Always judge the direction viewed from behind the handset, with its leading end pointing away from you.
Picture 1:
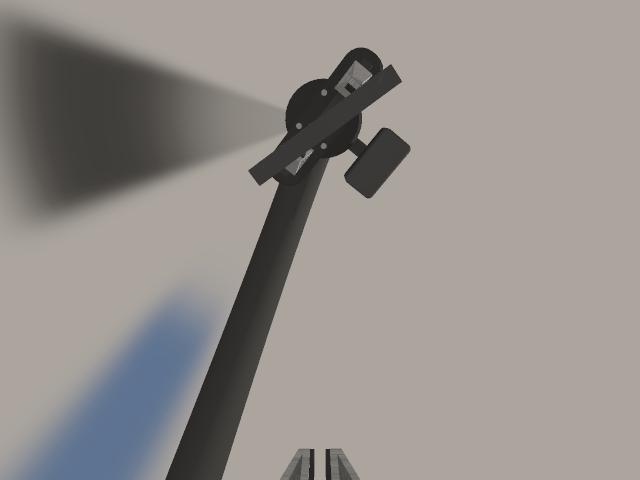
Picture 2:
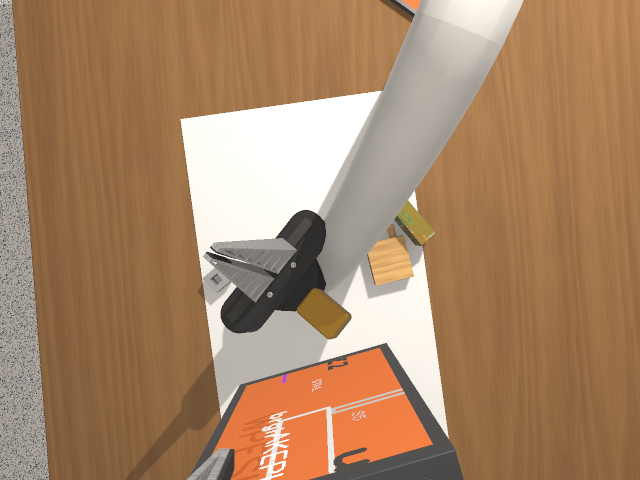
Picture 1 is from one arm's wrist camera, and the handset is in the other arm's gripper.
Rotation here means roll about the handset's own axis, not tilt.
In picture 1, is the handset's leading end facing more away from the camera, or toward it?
Toward
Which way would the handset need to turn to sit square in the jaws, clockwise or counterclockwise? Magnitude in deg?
16° clockwise
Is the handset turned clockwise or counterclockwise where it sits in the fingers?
Counterclockwise
